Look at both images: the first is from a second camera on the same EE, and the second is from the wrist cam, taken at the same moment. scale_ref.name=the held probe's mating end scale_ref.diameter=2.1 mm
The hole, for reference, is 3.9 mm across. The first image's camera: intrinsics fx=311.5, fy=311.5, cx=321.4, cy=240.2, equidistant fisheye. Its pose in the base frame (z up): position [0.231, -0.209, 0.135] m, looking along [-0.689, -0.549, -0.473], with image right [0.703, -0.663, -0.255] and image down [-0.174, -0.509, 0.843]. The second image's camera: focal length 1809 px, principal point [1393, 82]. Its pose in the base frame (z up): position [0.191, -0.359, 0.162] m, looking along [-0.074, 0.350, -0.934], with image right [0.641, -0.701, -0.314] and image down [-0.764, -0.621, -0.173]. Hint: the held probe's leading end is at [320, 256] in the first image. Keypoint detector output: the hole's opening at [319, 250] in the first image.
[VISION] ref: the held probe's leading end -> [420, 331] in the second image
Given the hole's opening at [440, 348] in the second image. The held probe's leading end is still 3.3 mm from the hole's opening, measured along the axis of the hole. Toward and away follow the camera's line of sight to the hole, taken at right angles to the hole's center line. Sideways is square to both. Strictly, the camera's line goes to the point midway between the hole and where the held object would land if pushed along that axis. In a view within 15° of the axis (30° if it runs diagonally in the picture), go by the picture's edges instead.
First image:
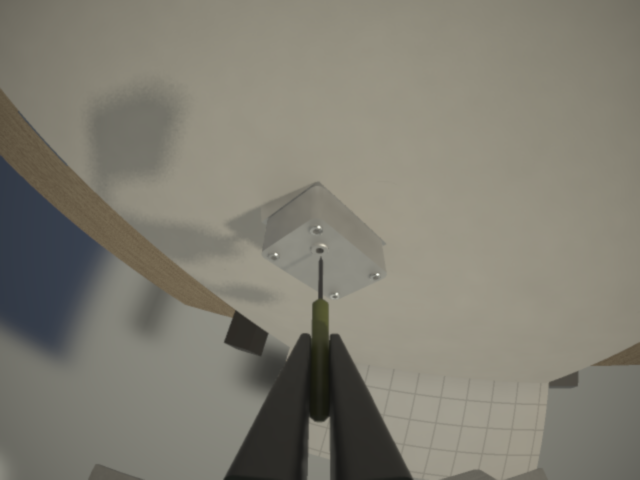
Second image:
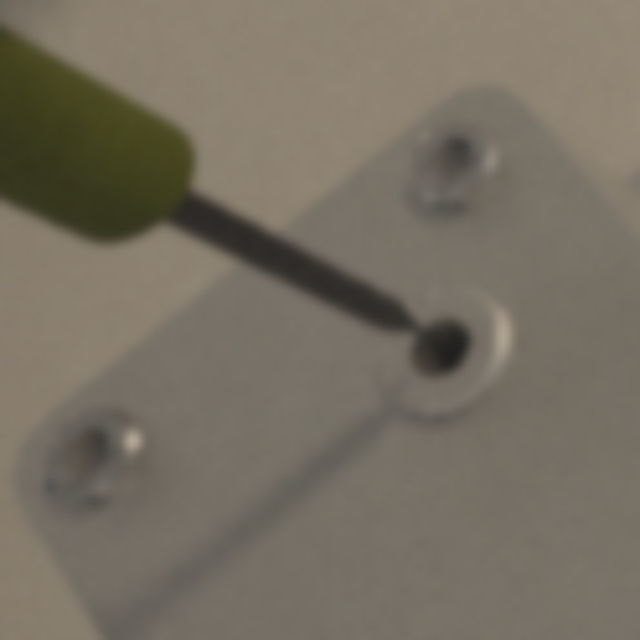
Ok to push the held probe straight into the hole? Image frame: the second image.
Yes. It's lined up and straight, so guide it straight in.
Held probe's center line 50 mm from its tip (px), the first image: [319, 363]
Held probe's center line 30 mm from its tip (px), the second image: [47, 138]
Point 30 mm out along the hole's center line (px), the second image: [87, 167]
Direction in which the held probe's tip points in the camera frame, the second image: [0.08, 0.42, 0.90]
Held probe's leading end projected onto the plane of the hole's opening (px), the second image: [450, 346]
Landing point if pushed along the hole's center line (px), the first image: [321, 250]
